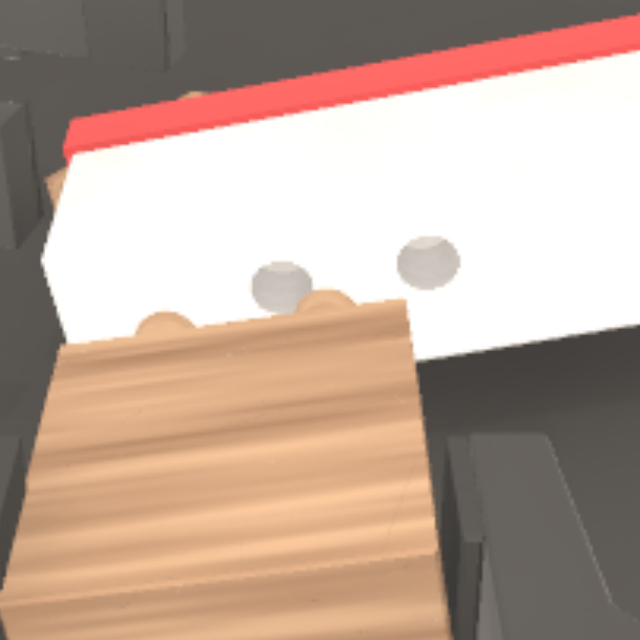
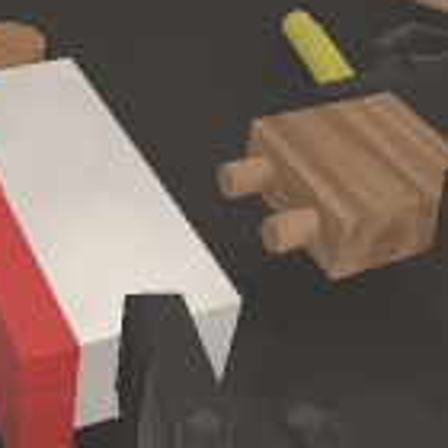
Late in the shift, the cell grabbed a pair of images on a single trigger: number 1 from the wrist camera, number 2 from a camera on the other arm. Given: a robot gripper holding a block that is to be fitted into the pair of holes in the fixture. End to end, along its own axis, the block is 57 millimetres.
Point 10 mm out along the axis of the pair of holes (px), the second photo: (188, 195)
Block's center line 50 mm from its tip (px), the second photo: (412, 165)
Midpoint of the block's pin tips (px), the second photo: (246, 208)
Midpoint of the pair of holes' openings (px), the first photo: (354, 275)

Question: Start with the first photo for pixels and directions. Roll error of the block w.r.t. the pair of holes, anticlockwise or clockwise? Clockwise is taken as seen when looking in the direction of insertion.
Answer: Clockwise
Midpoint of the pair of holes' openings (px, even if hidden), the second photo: (150, 204)
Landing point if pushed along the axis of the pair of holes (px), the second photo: (179, 224)
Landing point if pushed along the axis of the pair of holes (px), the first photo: (249, 258)
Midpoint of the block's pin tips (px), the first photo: (246, 325)

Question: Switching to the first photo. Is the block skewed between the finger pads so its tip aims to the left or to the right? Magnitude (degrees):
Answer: 0°
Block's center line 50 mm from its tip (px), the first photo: (232, 596)

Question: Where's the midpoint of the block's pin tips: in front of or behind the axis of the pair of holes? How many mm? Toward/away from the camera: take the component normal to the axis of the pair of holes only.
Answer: In front, 2.9 mm

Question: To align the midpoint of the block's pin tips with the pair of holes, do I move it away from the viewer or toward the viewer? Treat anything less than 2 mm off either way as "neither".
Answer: Away

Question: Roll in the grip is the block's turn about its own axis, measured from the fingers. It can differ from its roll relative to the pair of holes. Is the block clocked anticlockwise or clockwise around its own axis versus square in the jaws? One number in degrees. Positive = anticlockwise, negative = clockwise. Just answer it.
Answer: 9
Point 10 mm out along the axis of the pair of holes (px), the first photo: (357, 313)

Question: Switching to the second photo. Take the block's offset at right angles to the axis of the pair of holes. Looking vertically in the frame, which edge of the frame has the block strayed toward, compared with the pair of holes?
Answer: The bottom edge
